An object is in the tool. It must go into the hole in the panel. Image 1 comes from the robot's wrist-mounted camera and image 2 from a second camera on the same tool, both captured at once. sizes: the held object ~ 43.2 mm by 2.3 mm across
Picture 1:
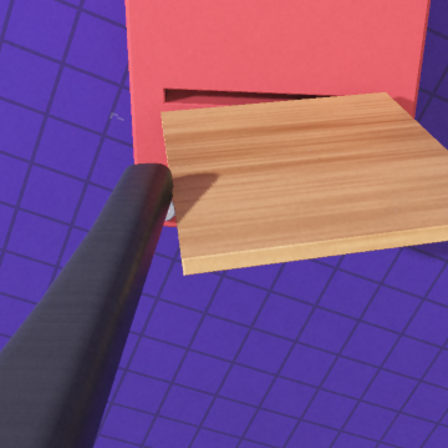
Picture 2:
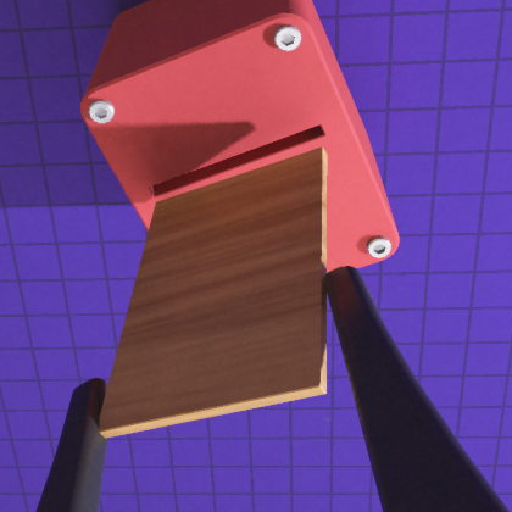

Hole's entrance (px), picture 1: (277, 100)
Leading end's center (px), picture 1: (276, 107)
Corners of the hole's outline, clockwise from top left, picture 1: (164, 89), (387, 98), (386, 111), (165, 103)
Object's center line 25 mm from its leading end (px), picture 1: (303, 152)
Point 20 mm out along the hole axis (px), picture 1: (279, 145)
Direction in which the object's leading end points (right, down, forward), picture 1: [-0.24, -0.41, 0.88]
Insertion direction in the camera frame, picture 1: [-0.08, -0.51, 0.86]
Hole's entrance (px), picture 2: (234, 162)
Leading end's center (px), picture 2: (237, 178)
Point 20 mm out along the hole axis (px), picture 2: (234, 211)
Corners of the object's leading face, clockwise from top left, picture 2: (156, 201), (322, 145), (327, 153), (161, 208)
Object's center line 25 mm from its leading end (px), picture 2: (226, 261)
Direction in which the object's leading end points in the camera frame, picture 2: [0.14, -0.56, 0.82]
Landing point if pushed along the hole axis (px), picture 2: (237, 165)
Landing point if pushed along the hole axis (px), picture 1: (276, 95)
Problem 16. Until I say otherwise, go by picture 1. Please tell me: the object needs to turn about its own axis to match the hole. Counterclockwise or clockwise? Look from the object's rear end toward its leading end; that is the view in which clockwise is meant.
Clockwise
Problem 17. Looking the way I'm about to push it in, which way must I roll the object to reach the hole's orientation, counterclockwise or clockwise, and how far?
Clockwise, 4°.
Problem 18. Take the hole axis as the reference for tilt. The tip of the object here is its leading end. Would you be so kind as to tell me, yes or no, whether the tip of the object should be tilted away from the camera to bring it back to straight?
No
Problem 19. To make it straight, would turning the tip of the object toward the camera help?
Yes
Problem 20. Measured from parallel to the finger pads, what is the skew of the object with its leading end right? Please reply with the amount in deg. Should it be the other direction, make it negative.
-14
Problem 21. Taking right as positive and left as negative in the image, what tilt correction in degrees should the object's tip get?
9°
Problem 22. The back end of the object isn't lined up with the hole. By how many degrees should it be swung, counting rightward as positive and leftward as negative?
-9°
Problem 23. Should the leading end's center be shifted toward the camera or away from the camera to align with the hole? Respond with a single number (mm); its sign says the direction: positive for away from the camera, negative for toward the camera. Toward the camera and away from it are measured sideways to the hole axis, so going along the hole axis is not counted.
1
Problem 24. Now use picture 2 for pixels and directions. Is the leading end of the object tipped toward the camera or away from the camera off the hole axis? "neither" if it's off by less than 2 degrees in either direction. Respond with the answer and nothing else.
Toward
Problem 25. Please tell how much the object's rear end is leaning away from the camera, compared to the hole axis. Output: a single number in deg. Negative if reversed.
9
